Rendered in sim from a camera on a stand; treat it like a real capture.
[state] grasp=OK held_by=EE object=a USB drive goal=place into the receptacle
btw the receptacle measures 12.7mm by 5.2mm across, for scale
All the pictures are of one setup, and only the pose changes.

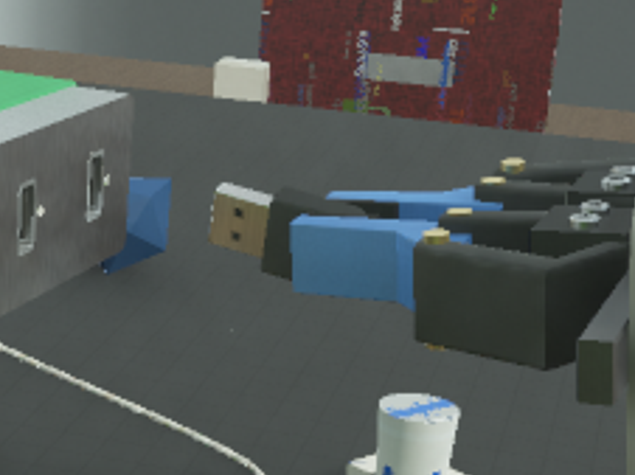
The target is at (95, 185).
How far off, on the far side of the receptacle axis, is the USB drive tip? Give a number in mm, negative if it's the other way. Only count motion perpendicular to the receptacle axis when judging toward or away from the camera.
-10.8
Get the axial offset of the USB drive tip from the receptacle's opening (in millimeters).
31.9 mm

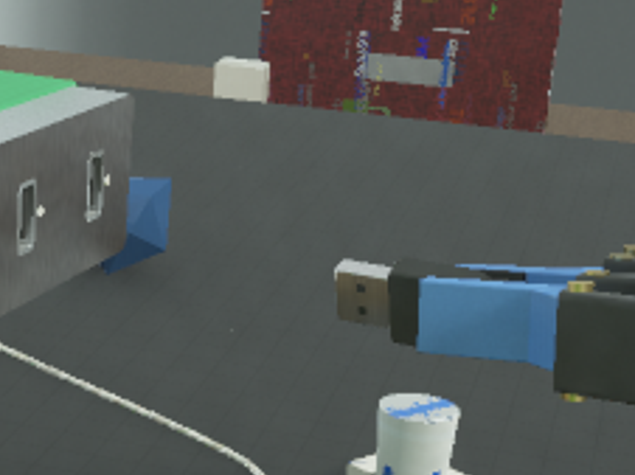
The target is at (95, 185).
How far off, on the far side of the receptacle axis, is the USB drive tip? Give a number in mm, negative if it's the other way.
4.8
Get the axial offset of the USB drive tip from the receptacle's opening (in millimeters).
55.7 mm

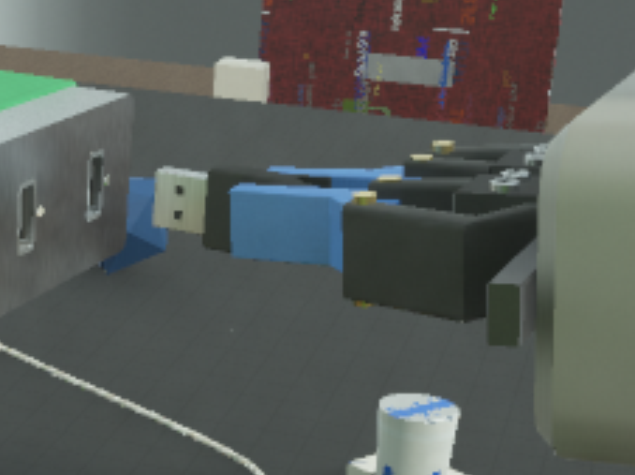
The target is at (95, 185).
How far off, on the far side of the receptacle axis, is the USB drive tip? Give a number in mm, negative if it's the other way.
0.0
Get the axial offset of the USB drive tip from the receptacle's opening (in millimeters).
14.7 mm

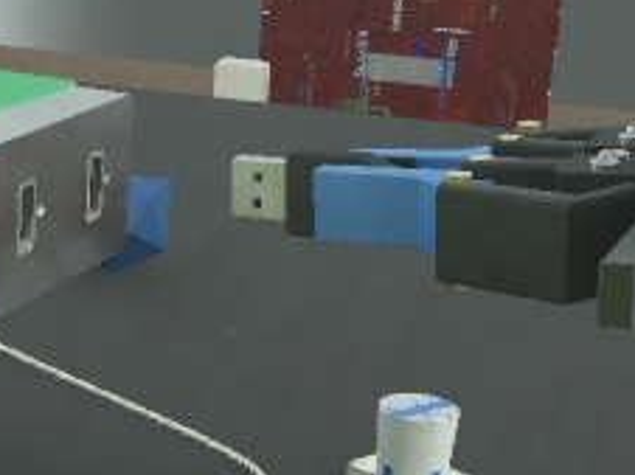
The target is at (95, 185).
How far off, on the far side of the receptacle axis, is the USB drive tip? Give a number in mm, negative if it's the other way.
-1.1
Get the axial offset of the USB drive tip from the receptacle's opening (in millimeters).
31.6 mm

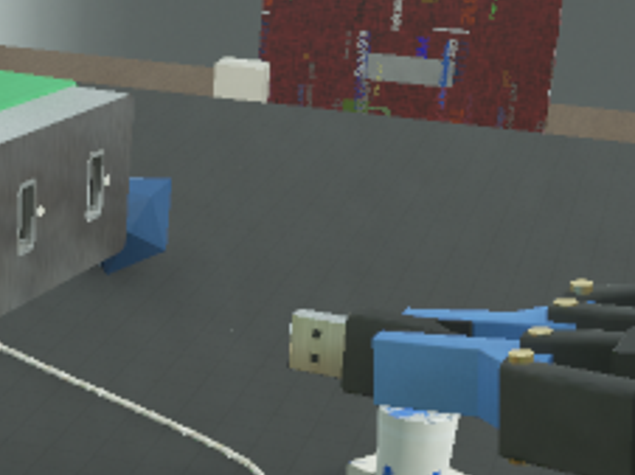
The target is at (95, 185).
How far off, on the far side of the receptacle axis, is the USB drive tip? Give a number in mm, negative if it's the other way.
9.0
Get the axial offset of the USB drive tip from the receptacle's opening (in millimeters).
46.8 mm

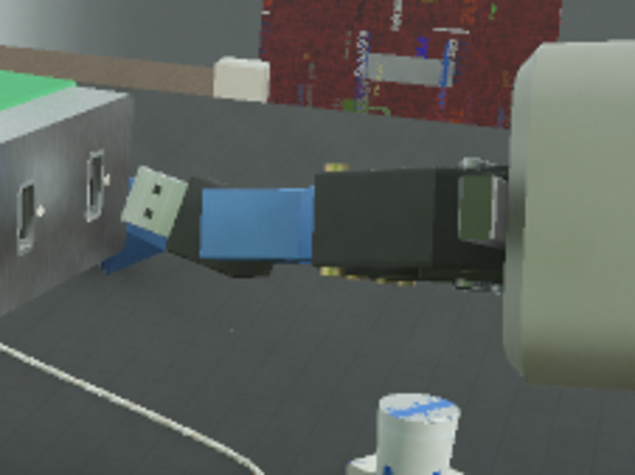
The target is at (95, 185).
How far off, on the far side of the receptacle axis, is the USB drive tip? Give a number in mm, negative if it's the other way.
2.3
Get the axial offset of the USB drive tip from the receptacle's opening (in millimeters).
8.0 mm

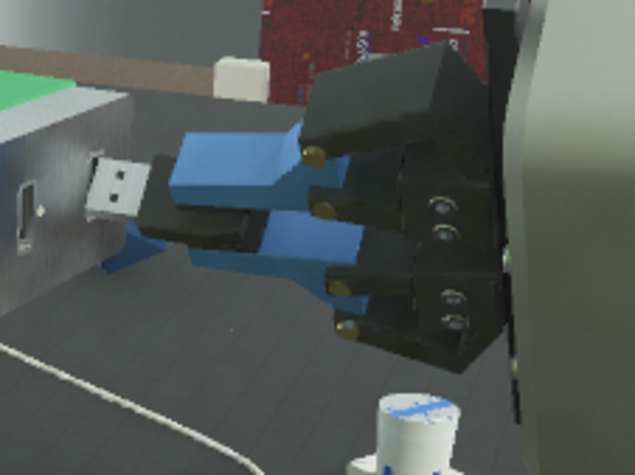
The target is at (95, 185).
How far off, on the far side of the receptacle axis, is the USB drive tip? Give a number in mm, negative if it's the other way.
-2.5
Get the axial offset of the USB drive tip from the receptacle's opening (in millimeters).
1.0 mm

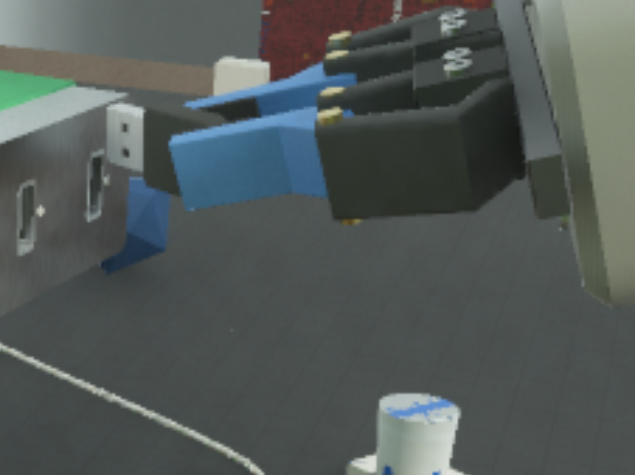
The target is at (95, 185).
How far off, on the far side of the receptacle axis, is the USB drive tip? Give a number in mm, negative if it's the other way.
-2.7
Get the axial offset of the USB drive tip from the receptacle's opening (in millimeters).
3.5 mm
